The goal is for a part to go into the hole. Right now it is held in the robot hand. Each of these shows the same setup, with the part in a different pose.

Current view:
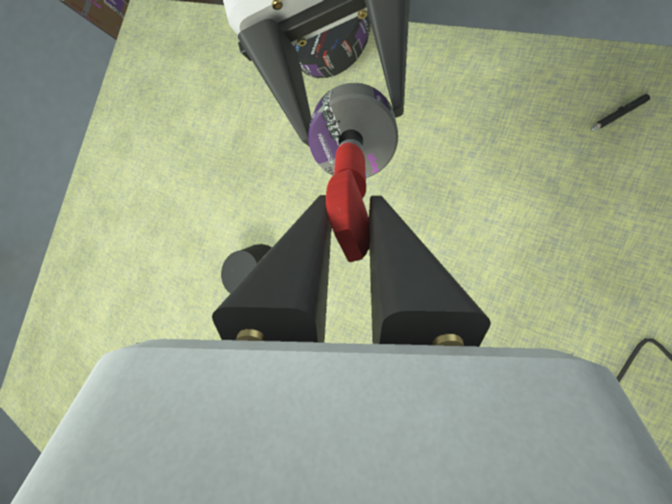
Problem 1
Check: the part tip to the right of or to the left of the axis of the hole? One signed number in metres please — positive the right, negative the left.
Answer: 0.000

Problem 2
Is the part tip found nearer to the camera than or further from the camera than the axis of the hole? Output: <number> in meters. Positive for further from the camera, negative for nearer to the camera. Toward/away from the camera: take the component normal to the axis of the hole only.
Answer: 0.000

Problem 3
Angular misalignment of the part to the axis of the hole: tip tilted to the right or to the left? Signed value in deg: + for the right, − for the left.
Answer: 0
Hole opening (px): (350, 141)
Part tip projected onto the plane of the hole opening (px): (350, 141)
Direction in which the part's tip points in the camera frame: [0.04, -0.68, 0.73]
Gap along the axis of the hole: 0.009 m

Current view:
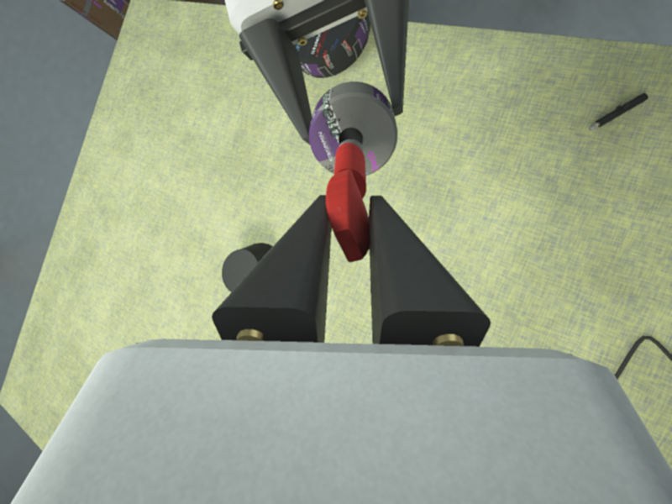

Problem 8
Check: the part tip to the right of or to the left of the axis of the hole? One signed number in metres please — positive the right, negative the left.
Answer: 0.000

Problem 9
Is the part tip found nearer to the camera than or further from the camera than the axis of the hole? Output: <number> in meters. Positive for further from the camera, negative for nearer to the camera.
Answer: 0.000

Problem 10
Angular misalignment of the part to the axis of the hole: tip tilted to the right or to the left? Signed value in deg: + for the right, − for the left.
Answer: 0
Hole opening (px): (350, 139)
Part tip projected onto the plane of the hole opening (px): (350, 139)
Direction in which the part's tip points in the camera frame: [0.04, -0.68, 0.73]
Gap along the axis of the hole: 0.011 m

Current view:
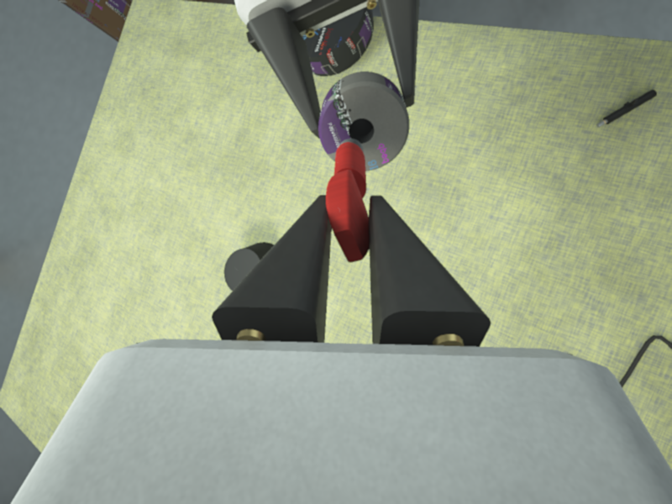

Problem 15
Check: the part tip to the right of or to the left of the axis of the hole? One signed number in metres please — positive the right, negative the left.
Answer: -0.005

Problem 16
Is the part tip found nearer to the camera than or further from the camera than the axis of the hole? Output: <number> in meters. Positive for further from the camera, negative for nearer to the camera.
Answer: 0.004

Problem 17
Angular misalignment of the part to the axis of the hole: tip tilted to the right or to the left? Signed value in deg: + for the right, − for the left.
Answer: 0
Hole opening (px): (361, 131)
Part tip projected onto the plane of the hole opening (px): (350, 139)
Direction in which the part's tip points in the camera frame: [0.04, -0.69, 0.72]
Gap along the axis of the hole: 0.010 m

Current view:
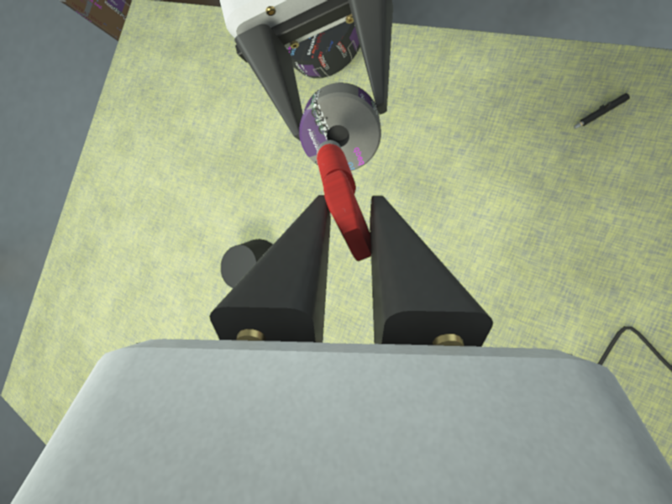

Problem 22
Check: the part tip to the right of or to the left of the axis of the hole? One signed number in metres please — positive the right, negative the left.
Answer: -0.003

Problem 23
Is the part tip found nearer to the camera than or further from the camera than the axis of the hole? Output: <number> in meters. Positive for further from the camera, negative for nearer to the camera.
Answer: -0.003

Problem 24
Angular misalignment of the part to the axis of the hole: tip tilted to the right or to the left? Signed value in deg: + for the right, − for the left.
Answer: -11
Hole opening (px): (337, 136)
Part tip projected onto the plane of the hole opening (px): (331, 128)
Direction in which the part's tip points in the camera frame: [-0.15, -0.67, 0.73]
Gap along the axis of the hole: 0.024 m

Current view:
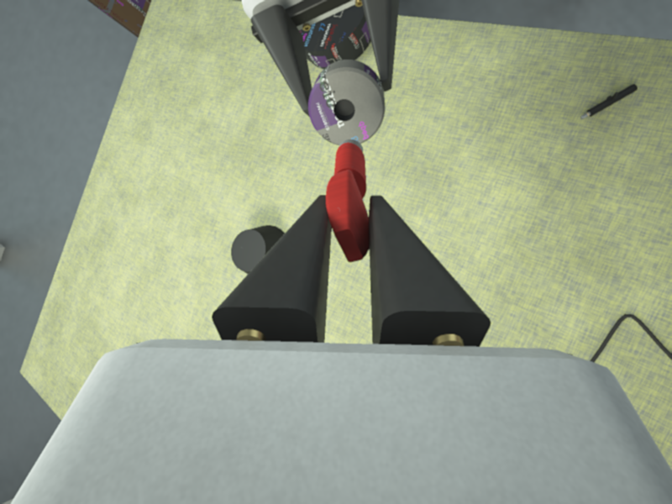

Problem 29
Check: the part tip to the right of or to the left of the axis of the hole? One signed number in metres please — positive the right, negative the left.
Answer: 0.006

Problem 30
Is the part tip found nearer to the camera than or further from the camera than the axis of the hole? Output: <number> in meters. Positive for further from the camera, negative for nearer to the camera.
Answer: 0.001

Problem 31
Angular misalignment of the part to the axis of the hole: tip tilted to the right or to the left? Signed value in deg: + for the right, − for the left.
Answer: -2
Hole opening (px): (344, 110)
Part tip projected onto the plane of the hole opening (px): (354, 113)
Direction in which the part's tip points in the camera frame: [0.04, -0.68, 0.73]
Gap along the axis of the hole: 0.043 m

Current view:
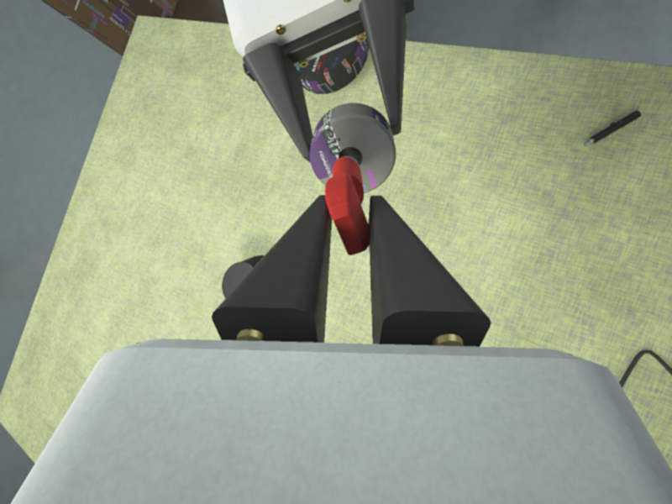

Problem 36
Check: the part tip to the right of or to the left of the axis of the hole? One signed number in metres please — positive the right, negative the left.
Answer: -0.001

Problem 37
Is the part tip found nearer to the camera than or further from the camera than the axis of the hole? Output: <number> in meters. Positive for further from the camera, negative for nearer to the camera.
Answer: 0.000

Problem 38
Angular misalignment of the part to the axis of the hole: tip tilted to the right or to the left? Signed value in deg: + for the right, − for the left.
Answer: -1
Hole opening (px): (350, 158)
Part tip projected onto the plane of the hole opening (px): (347, 157)
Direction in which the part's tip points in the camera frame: [0.02, -0.54, 0.84]
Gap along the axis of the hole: 0.010 m

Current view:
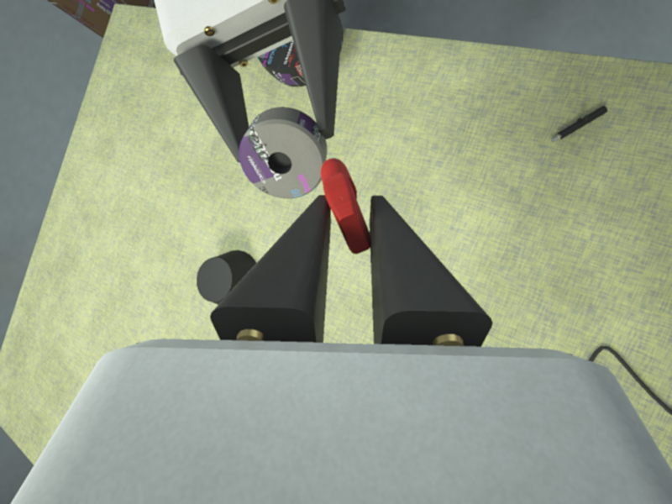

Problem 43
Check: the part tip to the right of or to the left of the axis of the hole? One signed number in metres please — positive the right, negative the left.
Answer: 0.024

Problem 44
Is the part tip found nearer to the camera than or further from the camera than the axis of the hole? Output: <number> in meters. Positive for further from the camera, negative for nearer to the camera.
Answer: -0.008

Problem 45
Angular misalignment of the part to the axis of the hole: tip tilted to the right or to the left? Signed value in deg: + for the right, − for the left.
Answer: -5
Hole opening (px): (279, 163)
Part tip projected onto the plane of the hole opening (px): (333, 161)
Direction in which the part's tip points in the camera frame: [-0.11, -0.52, 0.85]
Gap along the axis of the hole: 0.007 m
